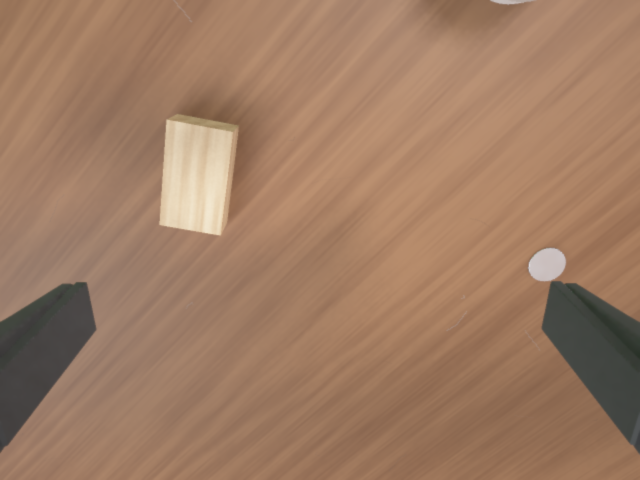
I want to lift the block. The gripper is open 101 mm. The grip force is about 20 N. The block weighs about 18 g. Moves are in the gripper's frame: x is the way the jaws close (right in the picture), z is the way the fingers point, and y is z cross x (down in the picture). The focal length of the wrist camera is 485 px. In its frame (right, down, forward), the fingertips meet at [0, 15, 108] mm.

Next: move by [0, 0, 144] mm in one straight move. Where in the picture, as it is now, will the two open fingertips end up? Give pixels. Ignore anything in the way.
[217, 159] and [420, 158]

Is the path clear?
No
